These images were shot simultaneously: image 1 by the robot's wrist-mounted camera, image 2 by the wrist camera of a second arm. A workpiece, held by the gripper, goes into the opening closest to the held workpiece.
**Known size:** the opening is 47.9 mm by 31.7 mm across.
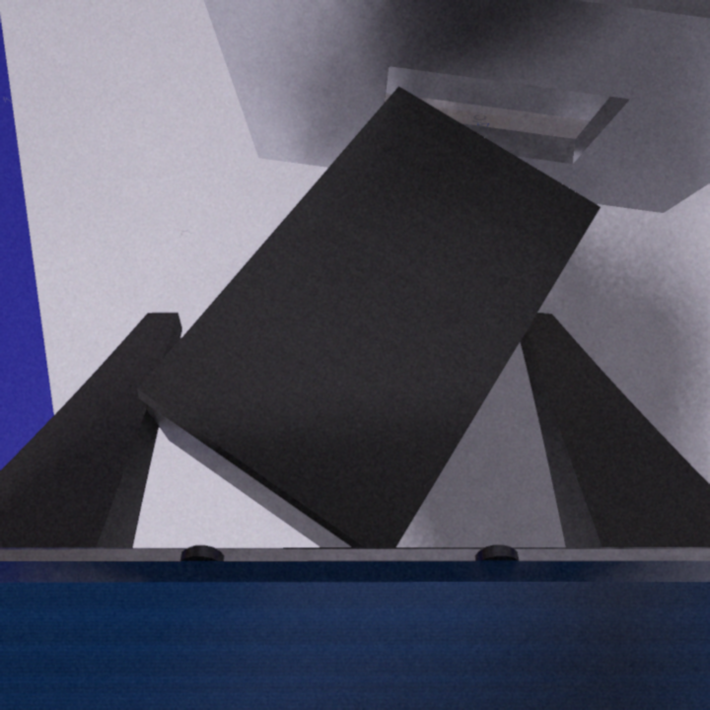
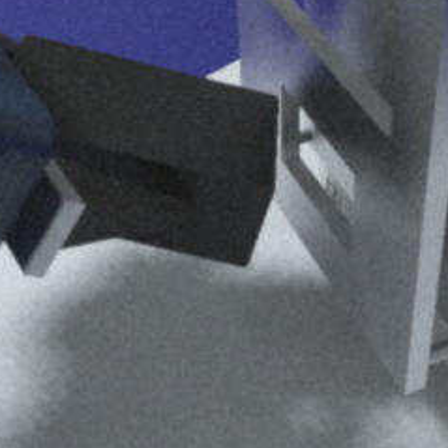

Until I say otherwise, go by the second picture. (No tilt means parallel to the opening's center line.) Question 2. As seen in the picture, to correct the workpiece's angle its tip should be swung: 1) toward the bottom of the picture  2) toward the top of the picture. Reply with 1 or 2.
2
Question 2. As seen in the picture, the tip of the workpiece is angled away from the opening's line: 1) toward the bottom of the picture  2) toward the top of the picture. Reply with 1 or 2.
1
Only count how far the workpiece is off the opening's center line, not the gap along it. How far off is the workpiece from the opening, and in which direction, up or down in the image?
1 mm up
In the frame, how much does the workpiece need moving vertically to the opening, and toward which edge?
1 mm, toward the bottom edge
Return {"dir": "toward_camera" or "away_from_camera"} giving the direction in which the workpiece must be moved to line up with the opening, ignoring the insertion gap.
{"dir": "toward_camera"}
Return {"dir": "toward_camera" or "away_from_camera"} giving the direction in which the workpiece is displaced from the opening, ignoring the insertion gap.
{"dir": "away_from_camera"}
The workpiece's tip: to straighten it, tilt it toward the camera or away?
Away, by 8°.
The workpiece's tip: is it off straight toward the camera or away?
Toward, by 8°.
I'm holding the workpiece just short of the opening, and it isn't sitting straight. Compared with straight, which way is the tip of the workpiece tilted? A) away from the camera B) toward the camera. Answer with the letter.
B
